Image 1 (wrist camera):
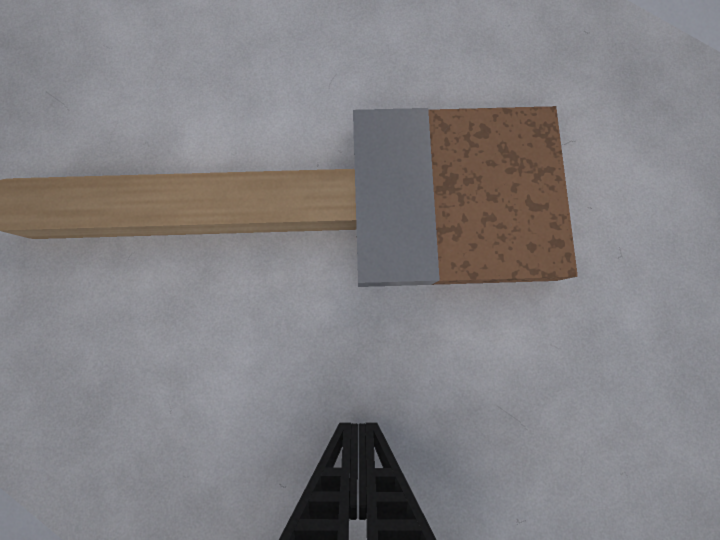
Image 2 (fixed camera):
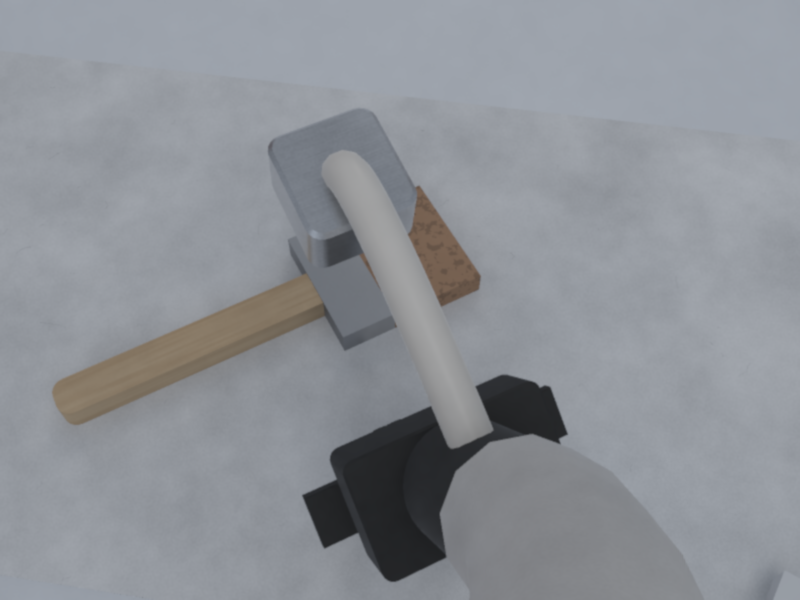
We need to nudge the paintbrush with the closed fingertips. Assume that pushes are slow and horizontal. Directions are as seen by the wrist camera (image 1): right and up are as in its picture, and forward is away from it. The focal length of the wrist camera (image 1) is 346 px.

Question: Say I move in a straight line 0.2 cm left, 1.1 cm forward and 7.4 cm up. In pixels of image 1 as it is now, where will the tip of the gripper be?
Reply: (353, 204)

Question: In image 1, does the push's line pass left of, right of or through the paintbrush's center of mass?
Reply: Through it

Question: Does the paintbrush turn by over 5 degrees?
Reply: No
